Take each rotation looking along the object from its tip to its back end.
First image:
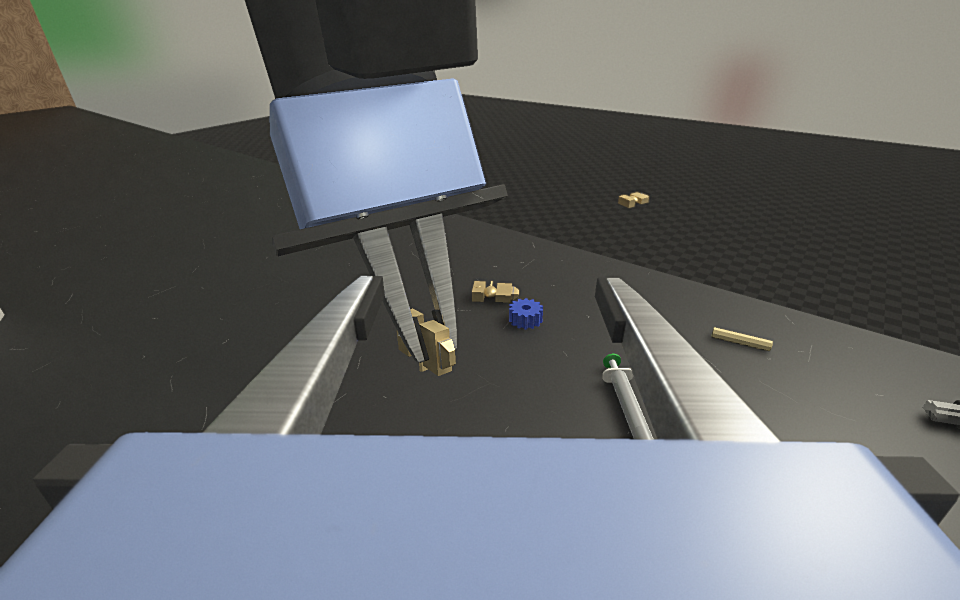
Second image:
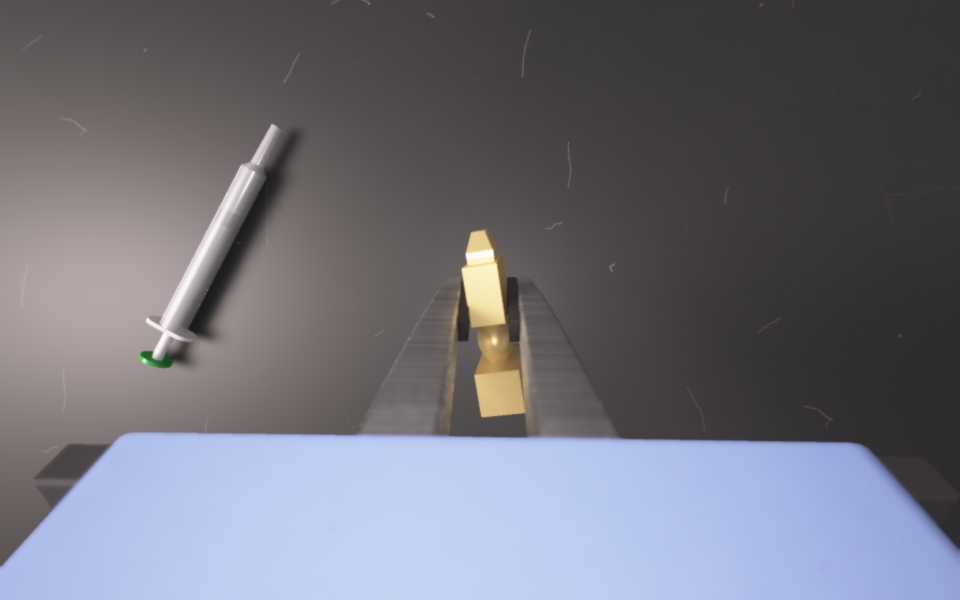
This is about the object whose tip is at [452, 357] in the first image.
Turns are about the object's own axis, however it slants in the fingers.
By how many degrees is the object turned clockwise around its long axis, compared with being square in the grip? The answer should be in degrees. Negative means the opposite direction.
6
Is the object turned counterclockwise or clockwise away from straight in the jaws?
clockwise
